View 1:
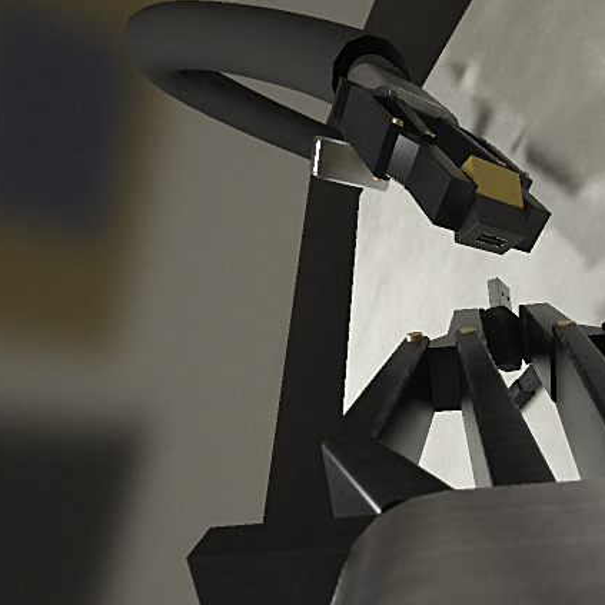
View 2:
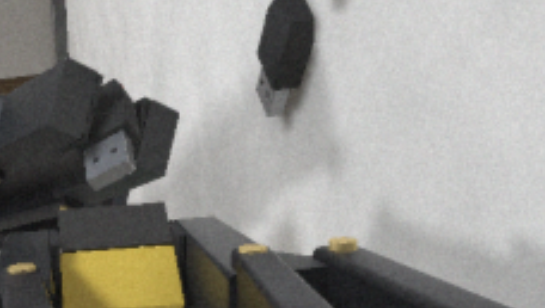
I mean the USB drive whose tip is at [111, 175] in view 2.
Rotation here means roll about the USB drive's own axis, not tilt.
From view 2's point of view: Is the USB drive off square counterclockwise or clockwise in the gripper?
Clockwise
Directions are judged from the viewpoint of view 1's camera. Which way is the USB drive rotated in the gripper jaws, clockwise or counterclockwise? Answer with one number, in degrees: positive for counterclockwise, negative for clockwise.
26
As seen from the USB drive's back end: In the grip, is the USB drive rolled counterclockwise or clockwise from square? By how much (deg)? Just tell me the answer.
26° counterclockwise
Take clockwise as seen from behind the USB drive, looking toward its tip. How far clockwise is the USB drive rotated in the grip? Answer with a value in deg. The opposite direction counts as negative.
-26
